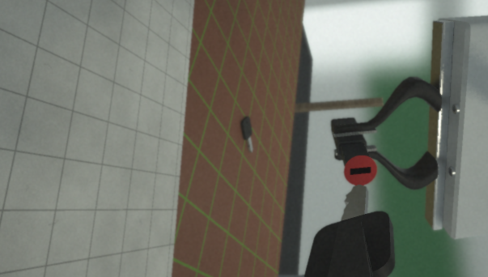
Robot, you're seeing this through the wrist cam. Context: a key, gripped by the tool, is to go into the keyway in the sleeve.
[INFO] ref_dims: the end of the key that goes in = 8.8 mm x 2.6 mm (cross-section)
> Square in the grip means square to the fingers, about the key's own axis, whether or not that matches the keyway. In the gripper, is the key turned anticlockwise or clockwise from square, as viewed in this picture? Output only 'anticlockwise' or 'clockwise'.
anticlockwise
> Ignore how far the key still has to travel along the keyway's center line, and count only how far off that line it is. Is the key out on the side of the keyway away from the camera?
No
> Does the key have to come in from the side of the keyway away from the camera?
No
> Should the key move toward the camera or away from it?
away
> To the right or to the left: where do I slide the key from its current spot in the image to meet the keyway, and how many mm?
To the right, 3.6 mm
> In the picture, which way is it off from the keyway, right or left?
left
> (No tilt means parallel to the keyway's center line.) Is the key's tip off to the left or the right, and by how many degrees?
The right, 13°
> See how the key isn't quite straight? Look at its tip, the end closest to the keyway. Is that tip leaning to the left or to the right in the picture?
Right
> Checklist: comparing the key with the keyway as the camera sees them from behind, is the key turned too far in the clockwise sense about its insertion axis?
No
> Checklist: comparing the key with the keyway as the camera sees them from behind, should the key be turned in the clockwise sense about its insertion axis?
Yes
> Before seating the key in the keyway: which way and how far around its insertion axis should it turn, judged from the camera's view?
clockwise 20°
